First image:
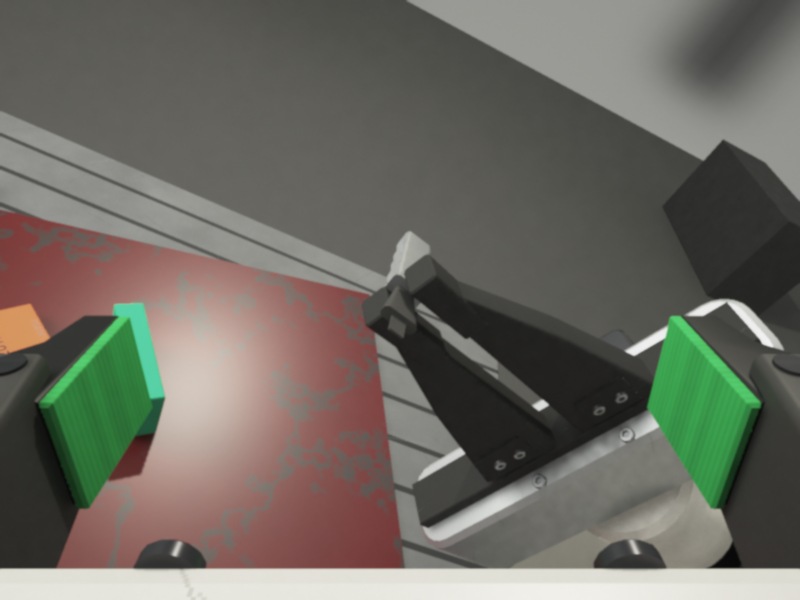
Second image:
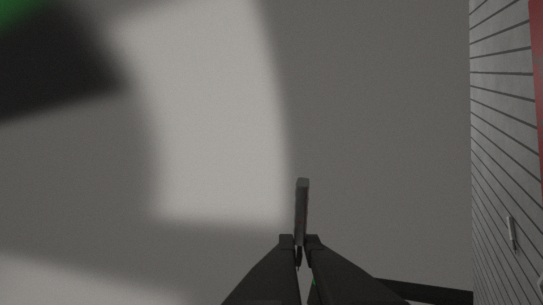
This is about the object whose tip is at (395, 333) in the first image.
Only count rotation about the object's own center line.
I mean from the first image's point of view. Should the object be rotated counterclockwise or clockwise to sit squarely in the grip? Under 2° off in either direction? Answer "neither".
clockwise
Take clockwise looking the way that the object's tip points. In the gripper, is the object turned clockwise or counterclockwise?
clockwise
